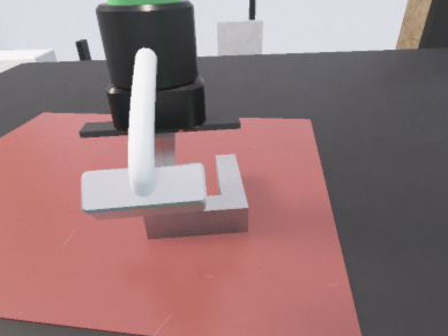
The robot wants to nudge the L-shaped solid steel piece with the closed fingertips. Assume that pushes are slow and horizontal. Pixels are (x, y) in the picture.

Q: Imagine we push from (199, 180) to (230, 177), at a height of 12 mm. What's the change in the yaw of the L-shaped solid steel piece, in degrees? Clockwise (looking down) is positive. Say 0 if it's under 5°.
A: 15
